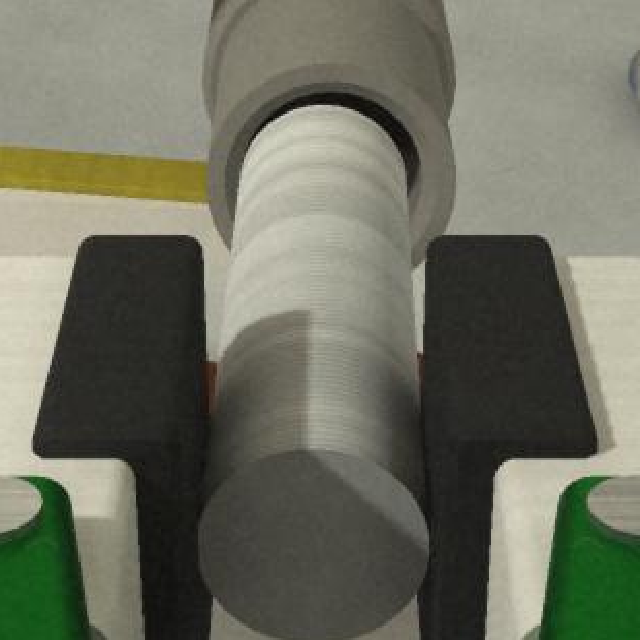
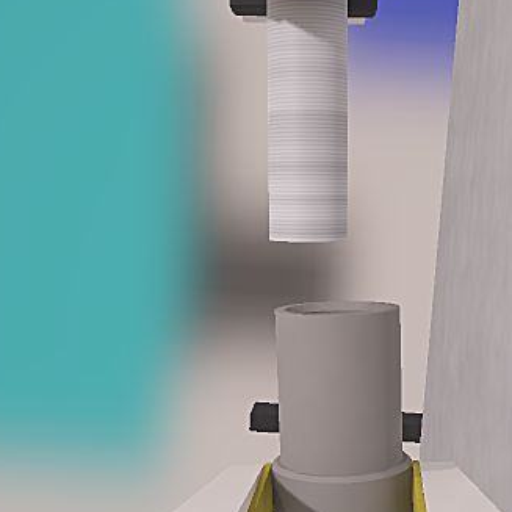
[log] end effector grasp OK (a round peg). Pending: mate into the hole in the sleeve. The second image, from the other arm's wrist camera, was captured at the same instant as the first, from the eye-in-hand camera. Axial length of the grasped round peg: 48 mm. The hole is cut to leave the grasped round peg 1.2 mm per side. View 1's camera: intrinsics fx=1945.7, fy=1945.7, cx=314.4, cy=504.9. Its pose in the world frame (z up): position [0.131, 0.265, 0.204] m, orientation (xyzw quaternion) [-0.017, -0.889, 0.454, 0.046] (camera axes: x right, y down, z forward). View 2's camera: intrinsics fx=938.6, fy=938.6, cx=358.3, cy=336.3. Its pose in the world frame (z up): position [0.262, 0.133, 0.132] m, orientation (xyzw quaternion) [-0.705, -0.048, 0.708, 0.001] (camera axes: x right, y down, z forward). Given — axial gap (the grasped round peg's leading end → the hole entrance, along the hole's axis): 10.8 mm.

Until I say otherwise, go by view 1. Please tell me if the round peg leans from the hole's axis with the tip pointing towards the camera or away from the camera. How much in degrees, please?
1° towards

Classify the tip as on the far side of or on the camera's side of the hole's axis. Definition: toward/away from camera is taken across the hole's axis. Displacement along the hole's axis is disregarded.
Camera's side

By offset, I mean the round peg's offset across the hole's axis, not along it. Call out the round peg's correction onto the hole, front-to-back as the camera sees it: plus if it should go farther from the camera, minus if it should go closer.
+4.3 mm

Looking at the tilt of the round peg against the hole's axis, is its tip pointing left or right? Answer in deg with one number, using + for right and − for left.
1
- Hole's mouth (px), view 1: [331, 185]
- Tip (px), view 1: [323, 184]
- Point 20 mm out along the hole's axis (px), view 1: [333, 290]
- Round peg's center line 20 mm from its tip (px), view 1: [319, 306]
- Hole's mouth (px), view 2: [337, 307]
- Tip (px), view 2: [308, 239]
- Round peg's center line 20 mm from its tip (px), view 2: [307, 106]
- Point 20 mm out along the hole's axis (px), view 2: [334, 178]
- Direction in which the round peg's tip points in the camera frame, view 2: [0.00, 0.99, 0.16]
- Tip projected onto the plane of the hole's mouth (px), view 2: [310, 309]
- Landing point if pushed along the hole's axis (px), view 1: [322, 133]

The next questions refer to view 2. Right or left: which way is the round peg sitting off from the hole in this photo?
left

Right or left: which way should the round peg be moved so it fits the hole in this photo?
right

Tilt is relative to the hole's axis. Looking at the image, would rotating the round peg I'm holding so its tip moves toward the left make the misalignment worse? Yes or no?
Yes

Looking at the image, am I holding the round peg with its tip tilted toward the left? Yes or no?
Yes
